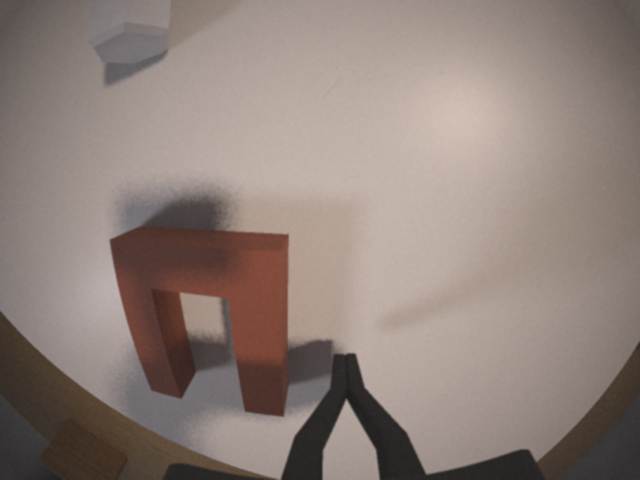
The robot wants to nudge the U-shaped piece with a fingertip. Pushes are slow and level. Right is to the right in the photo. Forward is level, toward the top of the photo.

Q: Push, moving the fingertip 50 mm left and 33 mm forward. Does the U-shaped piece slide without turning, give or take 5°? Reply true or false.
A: false

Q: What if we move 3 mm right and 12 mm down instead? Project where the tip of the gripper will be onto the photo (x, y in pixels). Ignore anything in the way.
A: (348, 347)
